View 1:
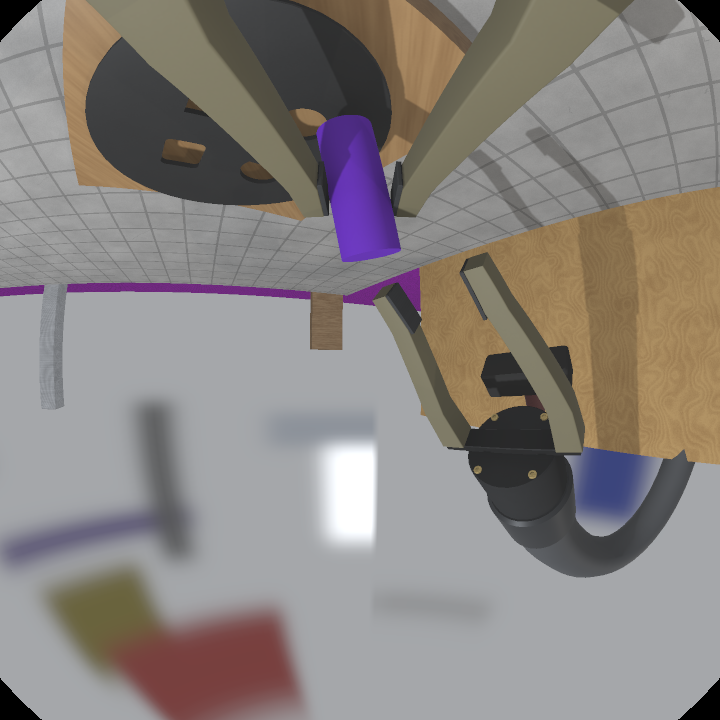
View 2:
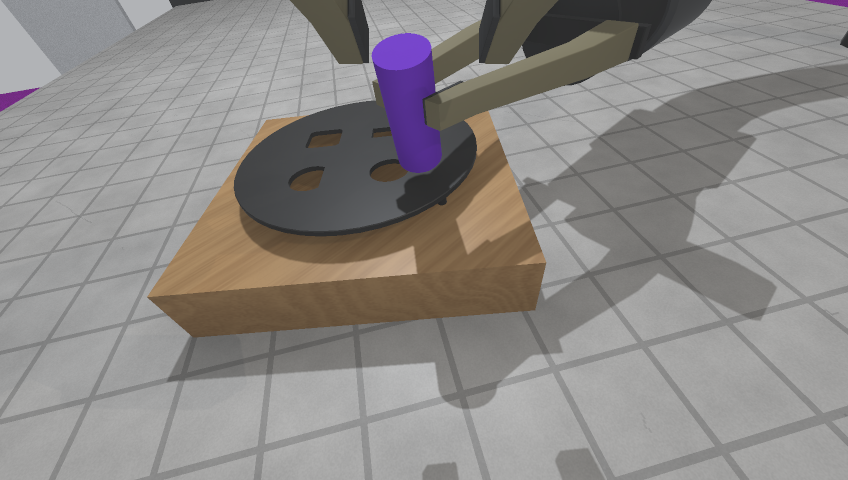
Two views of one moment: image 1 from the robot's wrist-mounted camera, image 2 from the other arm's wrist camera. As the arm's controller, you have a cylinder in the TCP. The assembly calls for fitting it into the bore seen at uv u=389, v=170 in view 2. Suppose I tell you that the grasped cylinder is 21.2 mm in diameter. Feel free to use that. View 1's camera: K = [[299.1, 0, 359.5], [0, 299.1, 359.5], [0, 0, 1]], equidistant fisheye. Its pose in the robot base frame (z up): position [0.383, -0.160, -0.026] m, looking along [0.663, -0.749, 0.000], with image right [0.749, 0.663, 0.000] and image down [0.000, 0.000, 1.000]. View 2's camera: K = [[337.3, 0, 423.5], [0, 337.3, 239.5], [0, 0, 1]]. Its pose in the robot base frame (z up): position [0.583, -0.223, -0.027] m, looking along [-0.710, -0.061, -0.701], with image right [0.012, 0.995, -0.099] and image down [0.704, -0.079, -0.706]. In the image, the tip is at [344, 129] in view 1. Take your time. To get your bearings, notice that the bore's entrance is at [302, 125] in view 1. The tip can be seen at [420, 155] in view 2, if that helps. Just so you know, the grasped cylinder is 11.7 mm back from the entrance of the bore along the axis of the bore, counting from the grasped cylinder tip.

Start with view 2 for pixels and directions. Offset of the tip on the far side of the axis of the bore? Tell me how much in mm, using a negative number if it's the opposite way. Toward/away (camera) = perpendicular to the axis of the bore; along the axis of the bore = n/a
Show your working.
View 2: tip at [420, 155], bore at [389, 170]
View 1: tip at [344, 129], bore at [302, 125]
Let g be the gap along the axis, d the offset away from view 2's camera, and s the offset to the right in view 2
s ≈ 16.6 mm
In view 2 it looks 3.9 mm out along the axis: 0.85 g + 0.53 d - 0.03 s = 3.9
In view 1 it looks 15.8 mm across the axis (right is positive): -0.93 d + 0.36 s = 15.8
Solving: g = 11.8 mm, d = -10.6 mm
So: -10.6
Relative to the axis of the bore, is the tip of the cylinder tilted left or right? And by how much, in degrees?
Right, 3 degrees
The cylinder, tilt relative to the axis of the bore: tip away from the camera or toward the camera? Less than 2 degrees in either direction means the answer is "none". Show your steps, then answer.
If it were straight, the cylinder would be seen about 59° from end-on
It's seen about 44° from end-on
Its rear end leans 59 - 44 = 15° toward the camera, so its tip points away from the camera
So: Away
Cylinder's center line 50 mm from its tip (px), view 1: [370, 248]
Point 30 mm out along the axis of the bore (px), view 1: [296, 178]
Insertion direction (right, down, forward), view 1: [0.00, -1.00, 0.00]
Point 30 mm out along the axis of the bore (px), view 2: [378, 115]
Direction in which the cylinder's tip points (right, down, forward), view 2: [0.12, 0.48, 0.87]
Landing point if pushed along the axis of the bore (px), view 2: [422, 176]
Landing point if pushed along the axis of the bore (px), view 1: [344, 111]
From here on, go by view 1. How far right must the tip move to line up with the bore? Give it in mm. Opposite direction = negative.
-16.7
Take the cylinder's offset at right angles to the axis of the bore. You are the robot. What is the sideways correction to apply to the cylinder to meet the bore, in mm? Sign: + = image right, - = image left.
-16.7 mm
